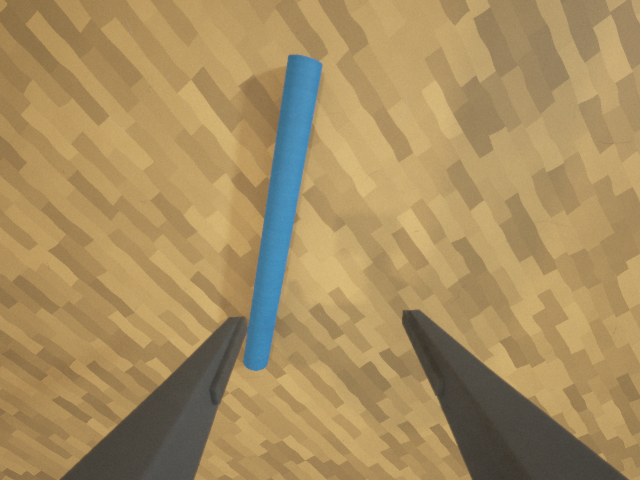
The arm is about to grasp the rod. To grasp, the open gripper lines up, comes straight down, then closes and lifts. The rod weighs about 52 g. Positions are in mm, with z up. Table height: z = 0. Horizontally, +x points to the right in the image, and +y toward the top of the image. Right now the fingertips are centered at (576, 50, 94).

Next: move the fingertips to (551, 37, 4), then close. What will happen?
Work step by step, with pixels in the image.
Open fingertips: (242, 260) and (327, 257)
Their height above the table: 4 mm
Way in: clear.
The fingers overlap it by 15 mm from their tips.
Width at the pads: 20 mm
Once gripped, the pads press on it about 10° from head-on.
Weight: about 52 g
Center of mass: (276, 237), 18 mm horizontally from the middle of where it's gripped
The pads can hold that.
Answer: It's held firmly, and lifts cleanly.
